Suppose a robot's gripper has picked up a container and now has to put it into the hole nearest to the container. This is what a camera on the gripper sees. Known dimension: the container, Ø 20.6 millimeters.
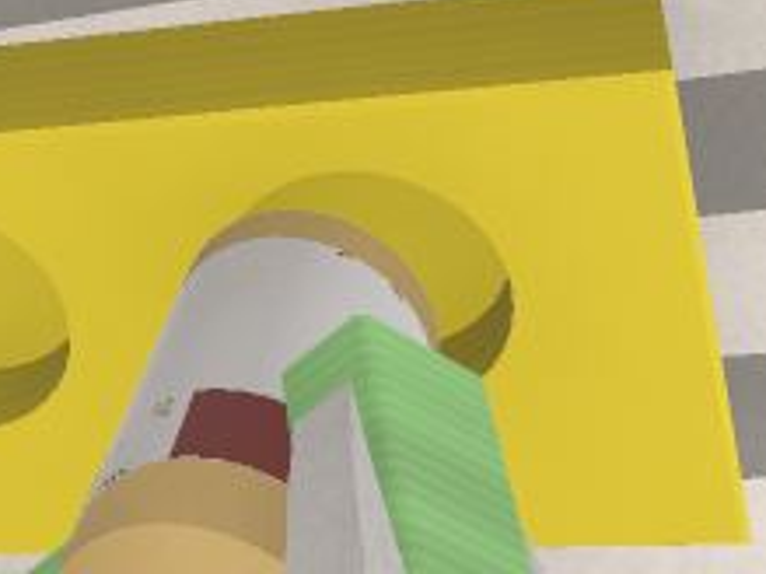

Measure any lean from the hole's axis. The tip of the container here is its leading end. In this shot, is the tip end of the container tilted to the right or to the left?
It's tilted to the right.

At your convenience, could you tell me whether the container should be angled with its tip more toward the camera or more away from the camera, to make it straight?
Toward
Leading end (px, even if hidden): (312, 312)
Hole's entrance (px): (363, 295)
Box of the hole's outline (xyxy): [219, 171, 513, 413]
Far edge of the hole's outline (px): (347, 409)
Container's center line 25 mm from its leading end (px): (248, 517)
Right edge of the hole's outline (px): (511, 324)
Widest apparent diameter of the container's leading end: 211 px
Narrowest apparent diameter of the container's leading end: 172 px
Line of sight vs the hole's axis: 38°
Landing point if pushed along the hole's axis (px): (316, 282)
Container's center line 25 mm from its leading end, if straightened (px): (276, 548)
